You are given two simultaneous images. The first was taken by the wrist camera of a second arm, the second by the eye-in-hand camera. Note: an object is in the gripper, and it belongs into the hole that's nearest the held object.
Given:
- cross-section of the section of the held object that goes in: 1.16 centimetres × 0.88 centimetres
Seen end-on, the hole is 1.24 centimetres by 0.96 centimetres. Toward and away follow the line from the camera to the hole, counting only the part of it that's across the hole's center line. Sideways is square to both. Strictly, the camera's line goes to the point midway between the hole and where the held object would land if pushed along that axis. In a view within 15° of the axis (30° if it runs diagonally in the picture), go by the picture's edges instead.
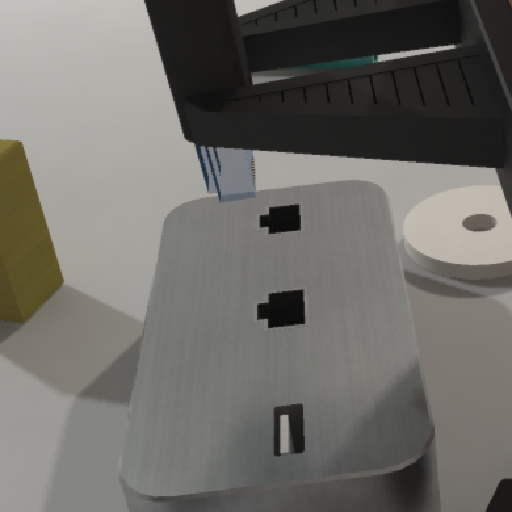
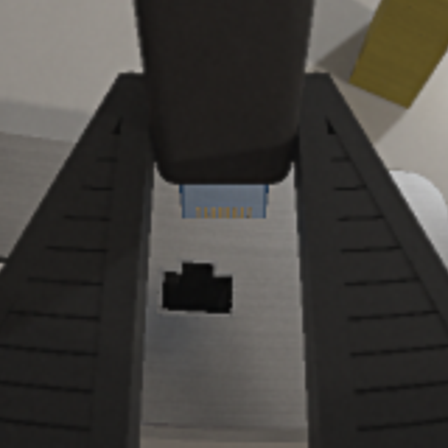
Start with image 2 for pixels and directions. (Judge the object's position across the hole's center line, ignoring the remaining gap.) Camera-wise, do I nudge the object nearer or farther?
nearer

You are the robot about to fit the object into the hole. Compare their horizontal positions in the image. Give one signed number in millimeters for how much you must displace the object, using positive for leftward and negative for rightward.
-1.9 mm

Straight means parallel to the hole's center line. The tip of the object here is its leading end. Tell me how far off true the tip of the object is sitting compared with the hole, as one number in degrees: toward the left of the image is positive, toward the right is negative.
-9.7°
